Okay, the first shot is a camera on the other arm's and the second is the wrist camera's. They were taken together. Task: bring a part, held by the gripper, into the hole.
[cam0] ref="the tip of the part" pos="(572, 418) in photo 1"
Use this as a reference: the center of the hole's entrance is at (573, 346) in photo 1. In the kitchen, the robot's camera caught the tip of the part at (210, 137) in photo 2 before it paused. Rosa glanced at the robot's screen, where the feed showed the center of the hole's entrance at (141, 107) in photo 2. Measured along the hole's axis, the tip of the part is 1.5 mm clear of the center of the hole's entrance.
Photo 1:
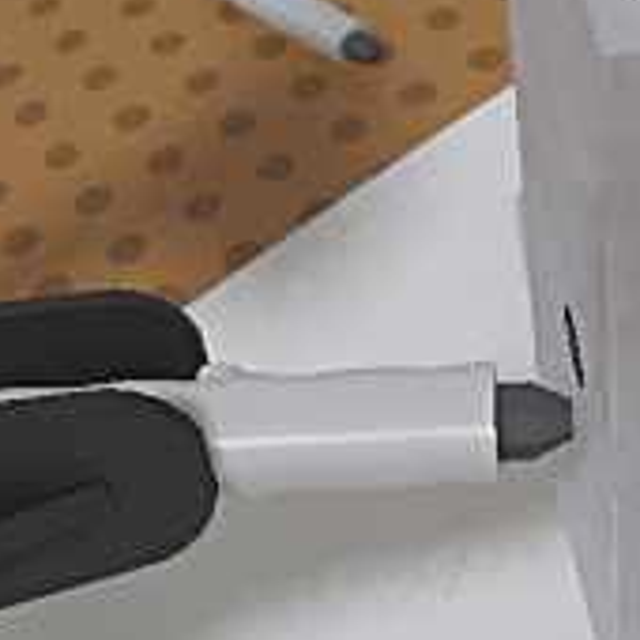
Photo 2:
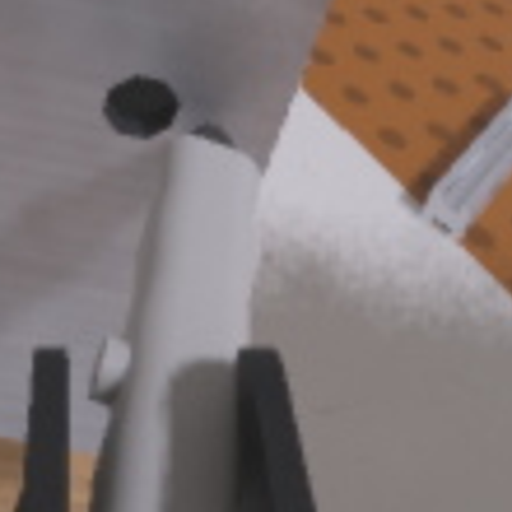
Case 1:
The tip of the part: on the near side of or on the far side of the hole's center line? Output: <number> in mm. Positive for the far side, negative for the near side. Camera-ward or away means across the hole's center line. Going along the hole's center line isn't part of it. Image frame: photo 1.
-4
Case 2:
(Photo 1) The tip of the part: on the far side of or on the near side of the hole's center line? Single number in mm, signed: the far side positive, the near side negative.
-4
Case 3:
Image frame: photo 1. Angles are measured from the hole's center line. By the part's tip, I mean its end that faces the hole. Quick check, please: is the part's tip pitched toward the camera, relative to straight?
Yes
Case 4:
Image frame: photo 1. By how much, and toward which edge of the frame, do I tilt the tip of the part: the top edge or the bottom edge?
8° toward the top edge
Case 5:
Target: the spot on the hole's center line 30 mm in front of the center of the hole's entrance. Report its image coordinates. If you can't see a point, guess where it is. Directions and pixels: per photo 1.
(206, 418)
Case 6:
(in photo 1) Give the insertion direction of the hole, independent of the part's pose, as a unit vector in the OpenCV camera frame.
[0.97, -0.19, 0.16]
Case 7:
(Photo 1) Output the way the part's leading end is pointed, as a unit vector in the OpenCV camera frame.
[1.00, -0.05, 0.06]
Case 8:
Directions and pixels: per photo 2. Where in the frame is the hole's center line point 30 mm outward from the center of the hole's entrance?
(158, 395)
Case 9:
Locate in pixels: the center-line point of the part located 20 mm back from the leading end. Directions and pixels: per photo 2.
(189, 305)
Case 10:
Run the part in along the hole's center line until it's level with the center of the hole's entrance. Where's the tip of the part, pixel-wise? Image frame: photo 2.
(208, 126)
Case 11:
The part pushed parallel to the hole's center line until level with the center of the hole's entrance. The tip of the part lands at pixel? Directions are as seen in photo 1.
(592, 414)
